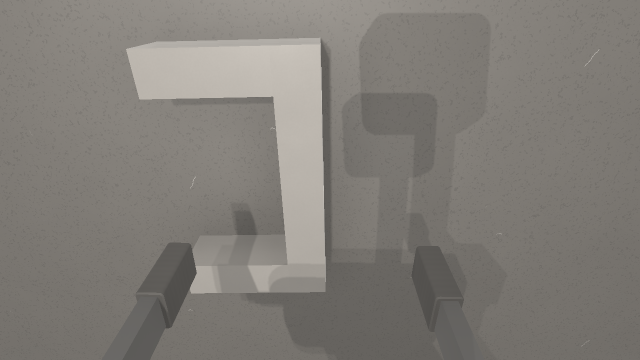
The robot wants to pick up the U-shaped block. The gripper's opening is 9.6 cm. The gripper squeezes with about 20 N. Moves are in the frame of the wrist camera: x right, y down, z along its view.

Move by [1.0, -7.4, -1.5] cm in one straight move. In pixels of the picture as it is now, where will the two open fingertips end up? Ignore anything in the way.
[205, 78] and [449, 81]

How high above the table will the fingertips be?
5.7 cm

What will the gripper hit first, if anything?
Nothing
